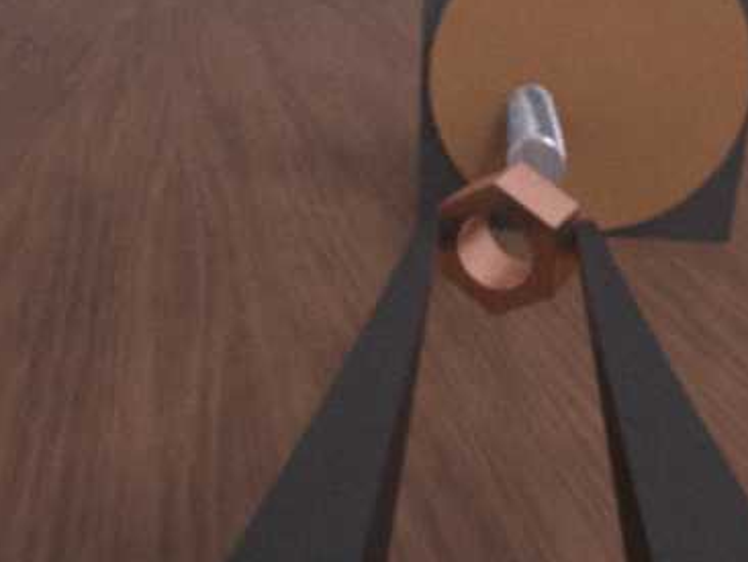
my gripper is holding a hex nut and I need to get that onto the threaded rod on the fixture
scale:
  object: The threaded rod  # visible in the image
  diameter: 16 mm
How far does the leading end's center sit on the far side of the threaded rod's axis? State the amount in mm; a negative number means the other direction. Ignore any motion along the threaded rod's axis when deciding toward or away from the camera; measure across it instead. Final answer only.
-0.9

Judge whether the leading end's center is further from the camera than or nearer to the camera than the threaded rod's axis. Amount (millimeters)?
Nearer, 0.9 mm

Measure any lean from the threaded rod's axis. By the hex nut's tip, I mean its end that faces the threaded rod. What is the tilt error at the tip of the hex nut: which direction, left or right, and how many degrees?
Right, 25°

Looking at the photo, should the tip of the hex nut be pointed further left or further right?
It should be pointed further left.

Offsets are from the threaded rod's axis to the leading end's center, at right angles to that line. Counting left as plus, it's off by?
4.3 mm

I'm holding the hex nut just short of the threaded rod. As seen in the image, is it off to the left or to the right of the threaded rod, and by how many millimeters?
To the left, 4.3 mm

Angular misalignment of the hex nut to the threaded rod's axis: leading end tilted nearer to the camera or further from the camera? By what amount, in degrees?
Further, 3°
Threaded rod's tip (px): (535, 165)
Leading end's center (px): (521, 227)
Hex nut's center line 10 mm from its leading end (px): (501, 244)
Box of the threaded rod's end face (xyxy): [508, 139, 563, 190]
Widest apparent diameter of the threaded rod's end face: 55 px
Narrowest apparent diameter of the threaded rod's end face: 51 px
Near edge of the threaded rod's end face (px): (533, 139)
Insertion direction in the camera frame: [0.00, -0.36, 0.93]
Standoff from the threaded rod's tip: 40.1 mm
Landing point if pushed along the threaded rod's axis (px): (518, 163)
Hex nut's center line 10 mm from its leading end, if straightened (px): (522, 247)
